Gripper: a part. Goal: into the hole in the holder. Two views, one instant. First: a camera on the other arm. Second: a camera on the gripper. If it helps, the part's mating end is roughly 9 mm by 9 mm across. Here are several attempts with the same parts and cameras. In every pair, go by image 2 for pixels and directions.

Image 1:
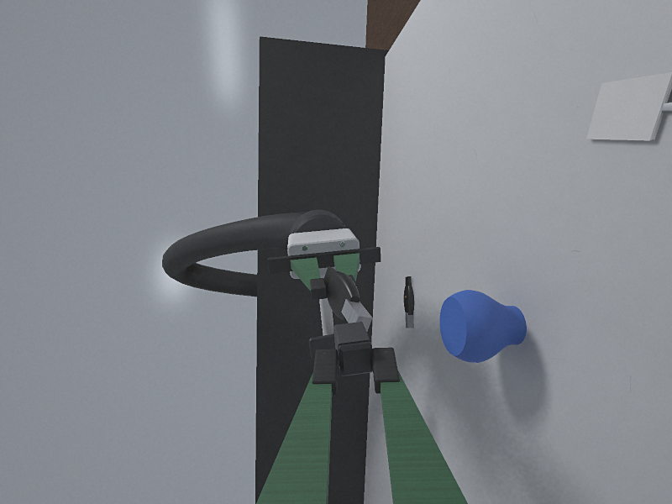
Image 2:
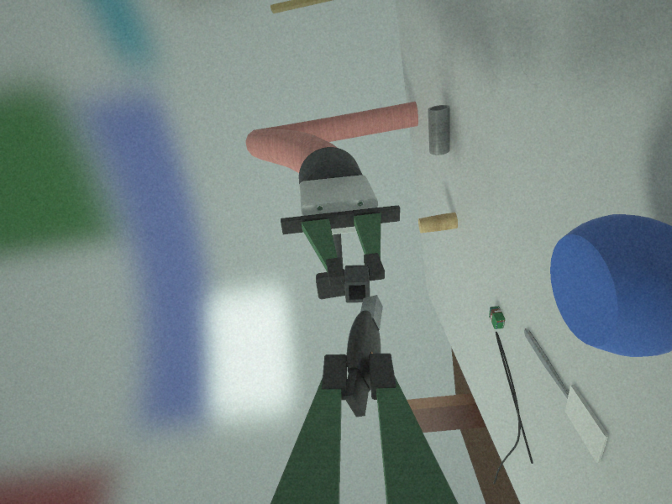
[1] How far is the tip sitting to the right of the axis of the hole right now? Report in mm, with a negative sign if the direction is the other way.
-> +9.1
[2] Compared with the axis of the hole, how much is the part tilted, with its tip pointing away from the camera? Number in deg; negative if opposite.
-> -4
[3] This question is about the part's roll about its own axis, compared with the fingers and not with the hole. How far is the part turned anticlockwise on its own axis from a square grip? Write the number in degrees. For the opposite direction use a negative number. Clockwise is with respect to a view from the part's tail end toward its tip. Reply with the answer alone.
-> +22
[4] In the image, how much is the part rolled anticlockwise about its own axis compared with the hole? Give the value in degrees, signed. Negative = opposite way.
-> +22
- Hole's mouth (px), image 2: (357, 292)
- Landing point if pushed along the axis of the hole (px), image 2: (372, 293)

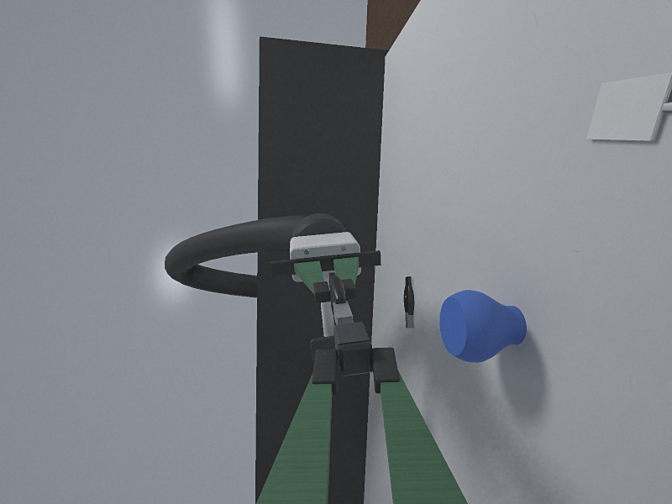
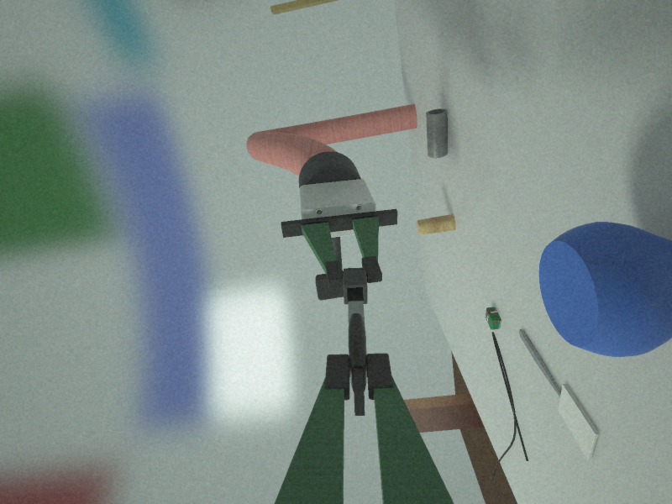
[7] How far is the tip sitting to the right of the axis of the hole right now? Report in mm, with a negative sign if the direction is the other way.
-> 0.0
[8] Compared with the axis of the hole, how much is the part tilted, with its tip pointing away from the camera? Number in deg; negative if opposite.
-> 0
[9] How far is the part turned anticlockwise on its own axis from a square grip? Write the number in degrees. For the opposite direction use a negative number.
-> 0
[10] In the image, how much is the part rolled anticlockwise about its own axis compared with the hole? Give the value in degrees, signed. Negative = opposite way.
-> 0
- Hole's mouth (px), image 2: (355, 294)
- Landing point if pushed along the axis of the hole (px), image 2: (355, 294)

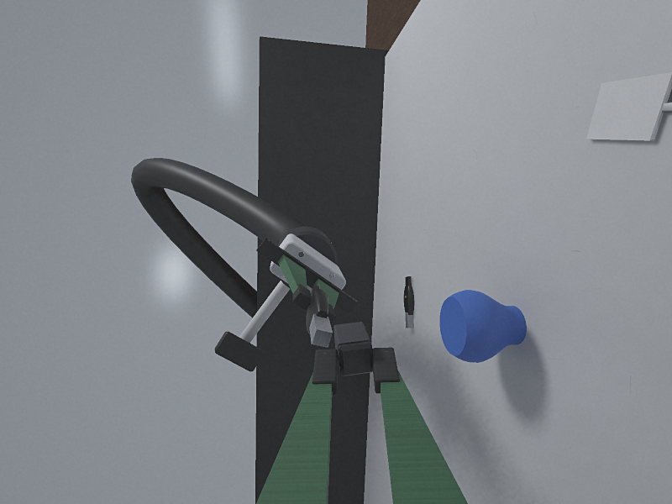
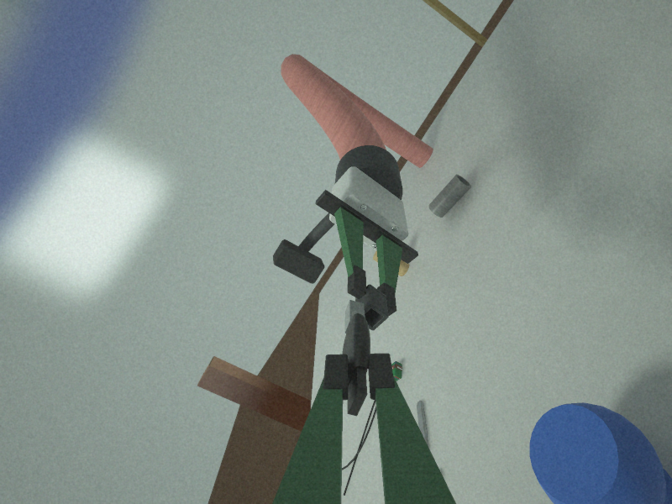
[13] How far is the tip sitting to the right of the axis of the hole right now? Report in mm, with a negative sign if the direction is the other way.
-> -10.6
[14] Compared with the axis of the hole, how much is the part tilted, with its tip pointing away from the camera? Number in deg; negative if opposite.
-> +3
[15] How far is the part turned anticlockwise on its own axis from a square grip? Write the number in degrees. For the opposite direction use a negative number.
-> -20
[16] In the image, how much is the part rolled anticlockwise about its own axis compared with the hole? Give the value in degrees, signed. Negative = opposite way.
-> +21
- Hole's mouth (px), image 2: (371, 318)
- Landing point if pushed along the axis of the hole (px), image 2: (354, 306)

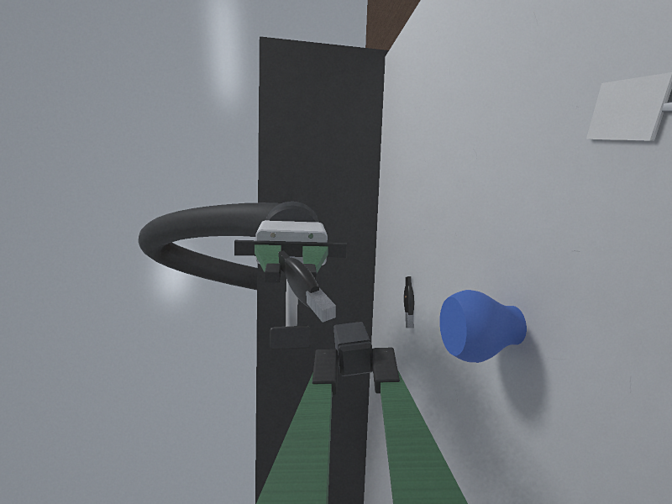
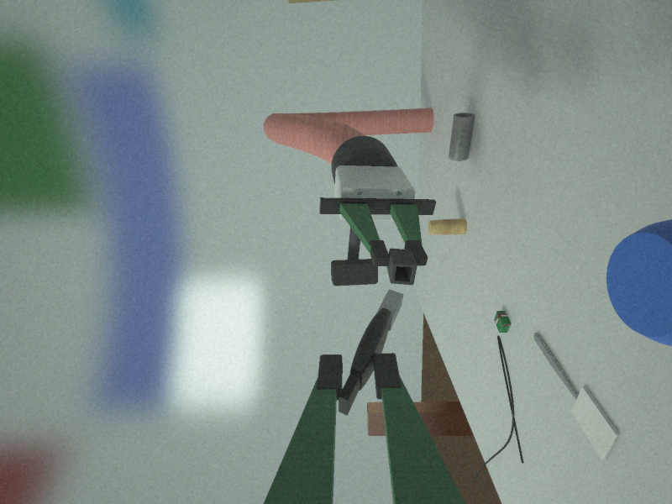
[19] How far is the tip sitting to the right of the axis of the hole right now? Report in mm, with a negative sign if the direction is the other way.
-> -8.2
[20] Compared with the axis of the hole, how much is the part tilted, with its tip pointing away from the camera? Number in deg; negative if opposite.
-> -6
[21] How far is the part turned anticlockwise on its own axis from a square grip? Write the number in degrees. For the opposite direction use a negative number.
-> -4
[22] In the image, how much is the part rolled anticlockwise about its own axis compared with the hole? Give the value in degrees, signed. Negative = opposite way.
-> +1
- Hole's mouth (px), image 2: (403, 274)
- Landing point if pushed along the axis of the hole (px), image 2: (390, 276)

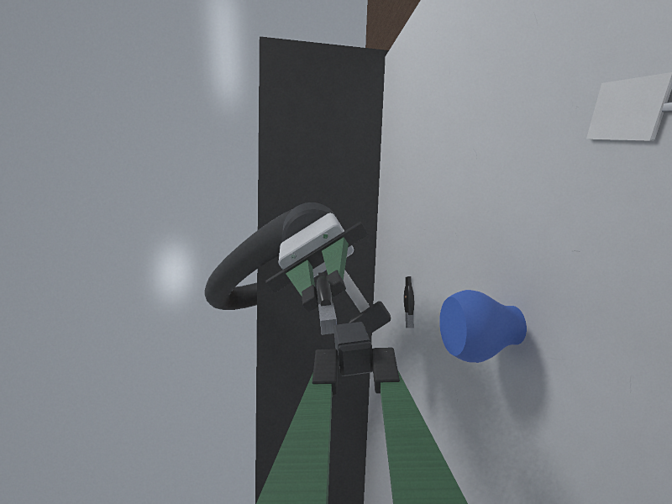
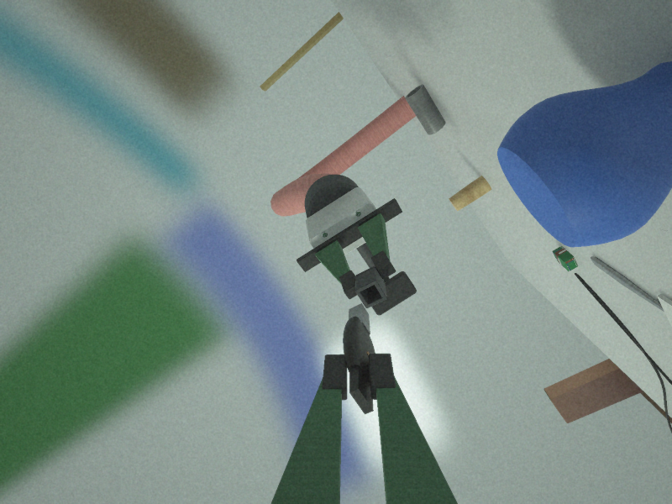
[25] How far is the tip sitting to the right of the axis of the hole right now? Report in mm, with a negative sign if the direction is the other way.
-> -7.8
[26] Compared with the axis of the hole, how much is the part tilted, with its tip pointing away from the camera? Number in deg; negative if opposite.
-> 0
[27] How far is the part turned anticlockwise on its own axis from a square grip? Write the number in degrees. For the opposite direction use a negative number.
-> +27
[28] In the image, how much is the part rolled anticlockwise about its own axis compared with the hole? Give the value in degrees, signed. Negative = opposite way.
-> -1
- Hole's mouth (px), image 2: (371, 294)
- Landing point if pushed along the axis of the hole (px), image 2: (359, 302)

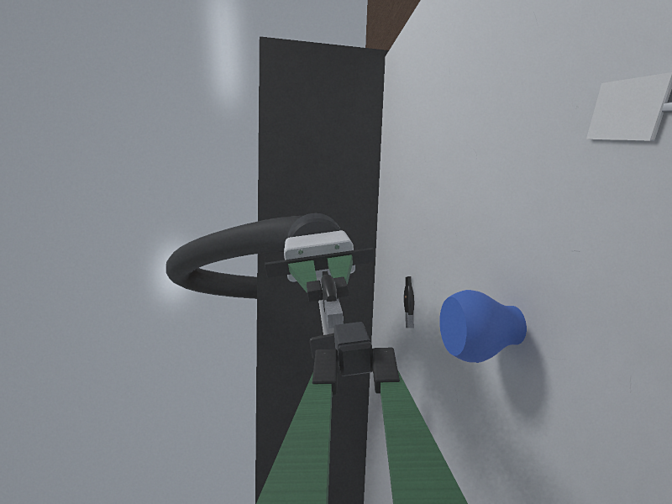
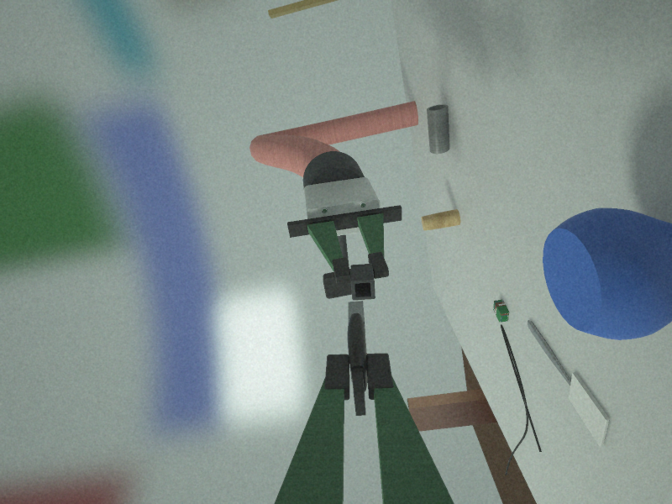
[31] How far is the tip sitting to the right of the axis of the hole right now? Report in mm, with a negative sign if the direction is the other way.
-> -5.1
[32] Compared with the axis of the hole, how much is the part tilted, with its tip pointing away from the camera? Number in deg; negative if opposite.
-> 0
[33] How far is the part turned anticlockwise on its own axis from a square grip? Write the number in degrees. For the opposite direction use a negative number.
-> +3
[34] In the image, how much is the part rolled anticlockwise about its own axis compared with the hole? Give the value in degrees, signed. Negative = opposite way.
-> +1
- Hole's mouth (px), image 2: (363, 290)
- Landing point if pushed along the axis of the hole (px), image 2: (355, 290)
